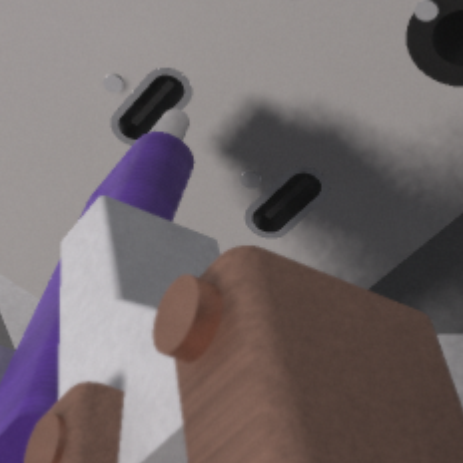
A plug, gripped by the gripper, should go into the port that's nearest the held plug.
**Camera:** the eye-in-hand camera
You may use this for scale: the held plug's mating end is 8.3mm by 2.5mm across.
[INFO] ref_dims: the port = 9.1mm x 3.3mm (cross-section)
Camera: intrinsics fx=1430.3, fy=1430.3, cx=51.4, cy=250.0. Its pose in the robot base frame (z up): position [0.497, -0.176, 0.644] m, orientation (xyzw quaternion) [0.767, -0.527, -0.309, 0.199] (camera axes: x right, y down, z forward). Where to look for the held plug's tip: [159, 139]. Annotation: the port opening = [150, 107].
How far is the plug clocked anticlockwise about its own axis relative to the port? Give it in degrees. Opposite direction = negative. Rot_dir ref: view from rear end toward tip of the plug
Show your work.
Across its tip, its midline runs from [148, 132] to [170, 147]
Matched to the port, that would run from [148, 131] to [170, 147]
So it's rolled about 2° anticlockwise
Answer: 2

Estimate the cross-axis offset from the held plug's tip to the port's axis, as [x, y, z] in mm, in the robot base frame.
[-3.4, 1.7, 0.0]

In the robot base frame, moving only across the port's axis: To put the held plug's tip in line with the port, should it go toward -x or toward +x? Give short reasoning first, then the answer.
Move to the right ≈ -1.8 mm, along [0.02, -1.00, 0.00]
Move away from the viewer ≈ 3.3 mm, along [-1.00, -0.02, 0.00]
x: -1.8 × 0.02 + 3.3 × -1.0 = -3.3 mm
Answer: -x

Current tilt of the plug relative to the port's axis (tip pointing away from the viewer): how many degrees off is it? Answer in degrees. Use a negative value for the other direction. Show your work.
If it were straight, the plug would be seen about 37° from end-on
It's seen about 36° from end-on
Its rear end leans 37 - 36 = 1° toward the viewer, so its tip points away from the viewer
Answer: 1

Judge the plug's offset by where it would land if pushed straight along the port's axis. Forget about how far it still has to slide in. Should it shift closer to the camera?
No

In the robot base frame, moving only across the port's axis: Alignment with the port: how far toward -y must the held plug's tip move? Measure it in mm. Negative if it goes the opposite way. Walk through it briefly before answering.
Move to the right ≈ -1.8 mm, along [0.02, -1.00, 0.00]
Move away from the viewer ≈ 3.3 mm, along [-1.00, -0.02, 0.00]
y: -1.8 × -1.0 + 3.3 × -0.02 = 1.7 mm
Answer: -1.7

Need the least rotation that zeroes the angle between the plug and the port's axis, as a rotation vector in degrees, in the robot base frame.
[2, -2, 0]

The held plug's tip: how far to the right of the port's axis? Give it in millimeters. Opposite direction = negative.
1.8

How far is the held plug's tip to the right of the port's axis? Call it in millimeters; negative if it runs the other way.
1.8

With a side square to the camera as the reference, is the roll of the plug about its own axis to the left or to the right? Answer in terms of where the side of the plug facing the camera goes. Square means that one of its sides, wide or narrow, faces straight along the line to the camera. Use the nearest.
right

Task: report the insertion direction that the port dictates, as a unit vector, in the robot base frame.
[0.00, 0.00, -1.00]
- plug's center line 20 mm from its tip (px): [101, 272]
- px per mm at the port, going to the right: 10.3
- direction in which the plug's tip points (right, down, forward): [0.29, -0.59, 0.75]
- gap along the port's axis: 8.6 mm
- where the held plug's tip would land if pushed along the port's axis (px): [178, 88]
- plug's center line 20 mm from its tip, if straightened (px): [107, 281]
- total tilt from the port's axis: 3°
